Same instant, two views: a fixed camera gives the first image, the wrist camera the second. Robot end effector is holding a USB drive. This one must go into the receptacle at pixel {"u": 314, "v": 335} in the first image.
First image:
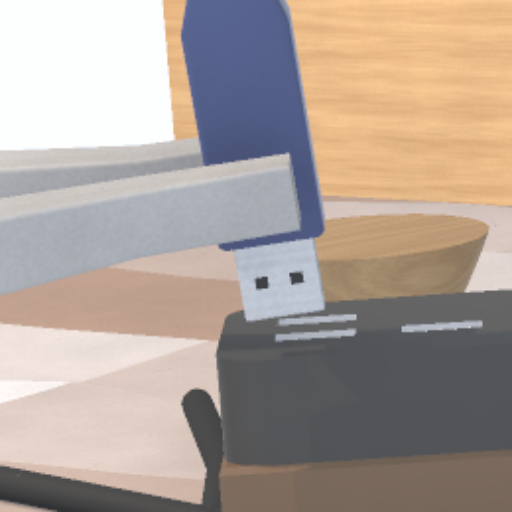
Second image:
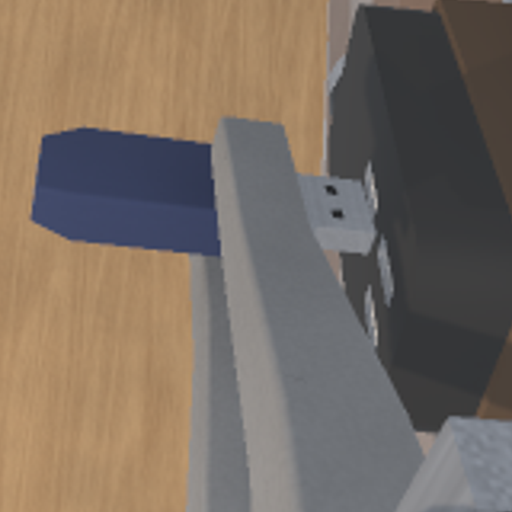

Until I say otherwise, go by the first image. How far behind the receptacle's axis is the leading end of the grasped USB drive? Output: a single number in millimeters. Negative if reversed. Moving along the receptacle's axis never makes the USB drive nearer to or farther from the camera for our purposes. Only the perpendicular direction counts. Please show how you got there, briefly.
The first image: tip at [285, 312], receptacle at [314, 335]
The second image: tip at [365, 216], receptacle at [385, 270]
Let g be the gap along the axis, d the offset away from the first image's camera, and s the offset to the right in the first image
s ≈ -4.1 mm
In the first image it looks 3.8 mm out along the axis: 0.98 g + 0.2 d = 3.8
In the second image it looks -7.8 mm across the axis (down is positive): 0.74 d - 0.67 s = -7.8
Solving: g = 6.8 mm, d = -14.3 mm
Final answer: -14.3
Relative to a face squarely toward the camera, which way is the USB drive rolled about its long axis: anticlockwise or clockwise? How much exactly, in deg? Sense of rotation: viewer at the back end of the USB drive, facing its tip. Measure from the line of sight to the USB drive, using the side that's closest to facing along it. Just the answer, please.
4 degrees clockwise
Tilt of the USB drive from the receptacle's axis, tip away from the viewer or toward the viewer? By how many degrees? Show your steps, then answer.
If it were straight, the USB drive would be seen about 79° from end-on
It's seen about 73° from end-on
Its back end leans 79 - 73 = 6° toward the viewer, so its tip points away from the viewer
Final answer: 6 degrees away
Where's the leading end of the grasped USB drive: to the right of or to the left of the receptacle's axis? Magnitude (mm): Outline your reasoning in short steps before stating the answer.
Tip at [285, 312], receptacle at [314, 335]
Gap along the axis ≈ 6.7 mm
Pushed straight in, it lands at [289, 355]
Its miss has a component of 27.0 px to the left
Scale that way ≈ 6.54 px/mm
Offset = 27.0 / 6.54 = 4.1 mm
Final answer: 4.1 mm left
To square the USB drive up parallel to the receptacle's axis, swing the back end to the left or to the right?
right
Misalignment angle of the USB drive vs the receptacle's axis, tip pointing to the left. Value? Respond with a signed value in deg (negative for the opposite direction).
-5
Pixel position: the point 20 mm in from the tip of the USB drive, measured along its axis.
[263, 184]
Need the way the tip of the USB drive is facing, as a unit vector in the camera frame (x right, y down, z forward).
[0.15, 0.93, 0.33]
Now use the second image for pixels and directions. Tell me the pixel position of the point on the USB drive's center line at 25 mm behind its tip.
[208, 198]
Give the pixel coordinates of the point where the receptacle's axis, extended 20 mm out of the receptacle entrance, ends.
[266, 259]
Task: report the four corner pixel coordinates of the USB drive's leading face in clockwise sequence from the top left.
[361, 180], [377, 234], [368, 255], [353, 201]
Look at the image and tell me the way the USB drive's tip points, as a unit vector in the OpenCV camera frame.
[0.97, 0.14, 0.17]
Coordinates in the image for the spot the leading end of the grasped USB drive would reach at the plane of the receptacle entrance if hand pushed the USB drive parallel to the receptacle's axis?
[407, 220]
